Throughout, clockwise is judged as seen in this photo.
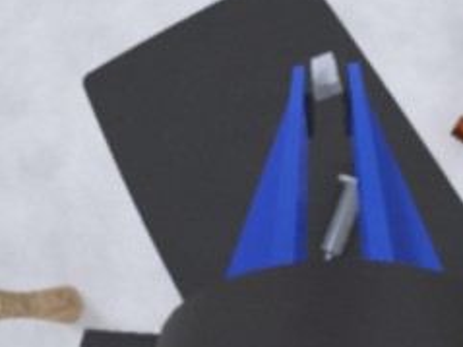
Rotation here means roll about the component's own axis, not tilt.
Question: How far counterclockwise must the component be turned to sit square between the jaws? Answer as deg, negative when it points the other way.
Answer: -18
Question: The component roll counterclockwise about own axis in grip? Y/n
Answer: yes
